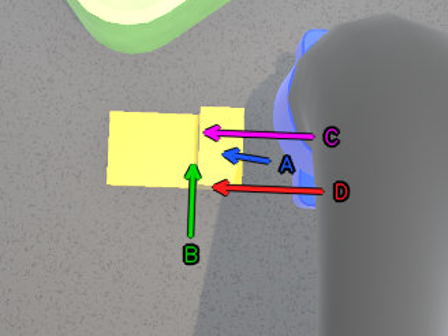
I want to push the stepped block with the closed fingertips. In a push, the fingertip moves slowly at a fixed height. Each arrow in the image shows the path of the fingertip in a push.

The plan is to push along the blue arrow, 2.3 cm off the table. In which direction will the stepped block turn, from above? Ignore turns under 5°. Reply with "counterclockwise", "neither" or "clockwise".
neither
